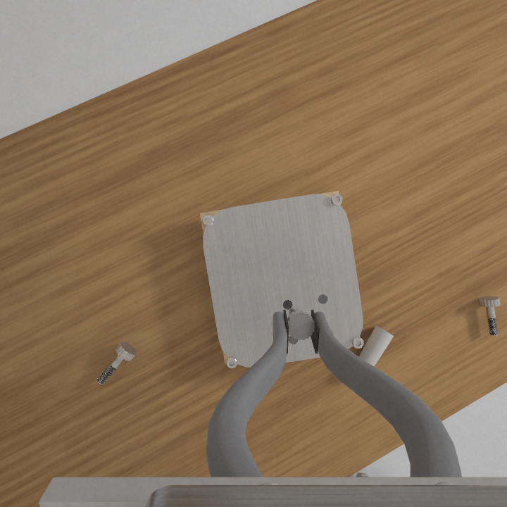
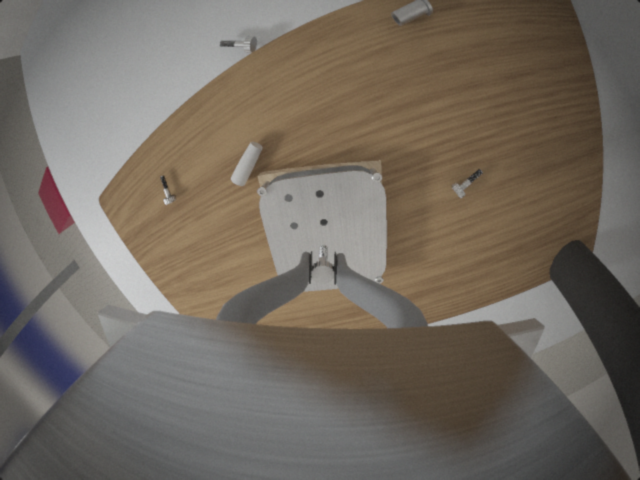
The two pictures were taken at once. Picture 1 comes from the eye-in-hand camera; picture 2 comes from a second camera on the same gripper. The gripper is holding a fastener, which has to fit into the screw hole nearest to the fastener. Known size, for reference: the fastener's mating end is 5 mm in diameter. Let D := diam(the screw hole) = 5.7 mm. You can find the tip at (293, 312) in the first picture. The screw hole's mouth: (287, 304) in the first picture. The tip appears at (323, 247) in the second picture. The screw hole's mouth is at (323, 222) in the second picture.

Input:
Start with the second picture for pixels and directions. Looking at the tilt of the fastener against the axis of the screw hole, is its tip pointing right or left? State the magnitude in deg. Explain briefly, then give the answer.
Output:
Tip at (323, 247)
20 mm back along its center line: (322, 268)
If it were straight, that would be at (322, 268)
The difference has a component of 0.0 px left
At about 1.91 px/mm, that's 0.0 / 1.91 = 0.0 mm
Its back end leans asin(0.0 / 20) = 0° that way
So: 0°
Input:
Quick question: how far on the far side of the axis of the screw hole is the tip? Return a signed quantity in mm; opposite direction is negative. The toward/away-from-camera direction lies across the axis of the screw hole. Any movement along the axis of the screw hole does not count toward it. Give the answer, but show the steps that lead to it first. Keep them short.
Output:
The second picture: tip at (323, 247), screw hole at (323, 222)
The first picture: tip at (293, 312), screw hole at (287, 304)
Let g be the gap along the axis, d the offset away from the second picture's camera, and s the offset to the right in the second picture
s ≈ 0.0 mm
In the second picture it looks 15.0 mm out along the axis: 0.45 g + 0.89 d = 15.0
In the first picture it looks 4.6 mm out along the axis: 0.22 g - 0.87 d - 0.43 s = 4.6
Solving: g = 29.2 mm, d = 2.1 mm
So: 2.1
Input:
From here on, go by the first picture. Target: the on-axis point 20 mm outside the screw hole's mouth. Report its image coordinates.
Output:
(291, 312)
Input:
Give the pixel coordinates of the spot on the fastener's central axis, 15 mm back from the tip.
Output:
(297, 320)
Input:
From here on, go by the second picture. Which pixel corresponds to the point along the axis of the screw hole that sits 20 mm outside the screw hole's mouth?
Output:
(323, 237)
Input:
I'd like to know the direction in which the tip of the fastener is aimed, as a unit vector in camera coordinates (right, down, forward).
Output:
[0.02, -0.51, 0.86]
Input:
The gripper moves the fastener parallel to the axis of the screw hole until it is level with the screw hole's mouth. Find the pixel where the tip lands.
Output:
(323, 225)
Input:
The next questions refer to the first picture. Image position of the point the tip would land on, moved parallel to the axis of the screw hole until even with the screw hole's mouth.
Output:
(287, 301)
